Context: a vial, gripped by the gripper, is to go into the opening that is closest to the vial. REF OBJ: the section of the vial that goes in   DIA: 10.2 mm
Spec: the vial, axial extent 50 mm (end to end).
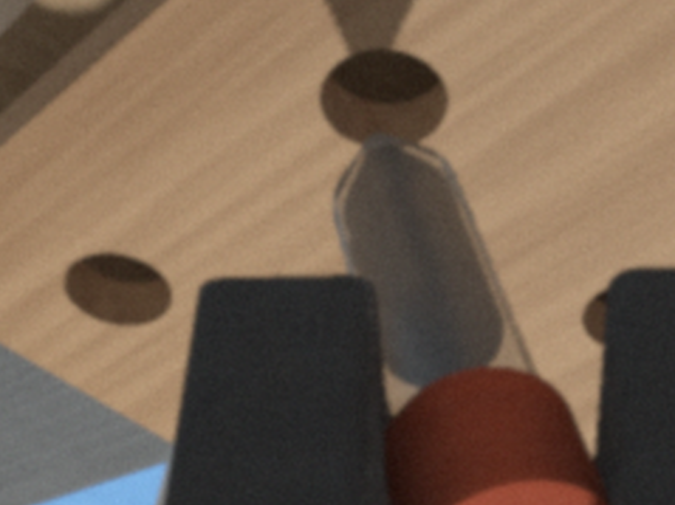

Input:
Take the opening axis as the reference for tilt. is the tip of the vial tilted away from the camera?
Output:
yes
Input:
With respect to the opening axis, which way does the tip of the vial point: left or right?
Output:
left
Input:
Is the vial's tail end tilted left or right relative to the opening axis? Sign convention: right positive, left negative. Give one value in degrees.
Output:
11
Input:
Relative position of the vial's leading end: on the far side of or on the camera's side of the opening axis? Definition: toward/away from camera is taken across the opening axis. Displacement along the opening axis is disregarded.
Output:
far side
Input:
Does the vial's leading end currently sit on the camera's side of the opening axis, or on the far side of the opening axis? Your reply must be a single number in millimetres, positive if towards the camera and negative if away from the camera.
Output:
-1
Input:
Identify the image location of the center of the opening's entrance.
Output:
(383, 100)
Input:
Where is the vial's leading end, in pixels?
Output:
(378, 147)
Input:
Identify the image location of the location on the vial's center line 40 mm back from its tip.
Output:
(479, 452)
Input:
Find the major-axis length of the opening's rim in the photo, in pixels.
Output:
129 px
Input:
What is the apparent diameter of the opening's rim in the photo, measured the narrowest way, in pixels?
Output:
100 px
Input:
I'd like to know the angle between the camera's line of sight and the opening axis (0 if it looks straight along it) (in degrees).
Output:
41°
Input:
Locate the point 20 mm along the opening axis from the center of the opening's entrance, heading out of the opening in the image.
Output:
(371, 278)
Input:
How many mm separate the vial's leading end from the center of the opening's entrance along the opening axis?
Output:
5 mm
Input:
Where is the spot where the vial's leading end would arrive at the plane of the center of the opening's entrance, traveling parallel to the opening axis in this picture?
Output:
(381, 108)
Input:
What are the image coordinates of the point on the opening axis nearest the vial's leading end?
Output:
(381, 139)
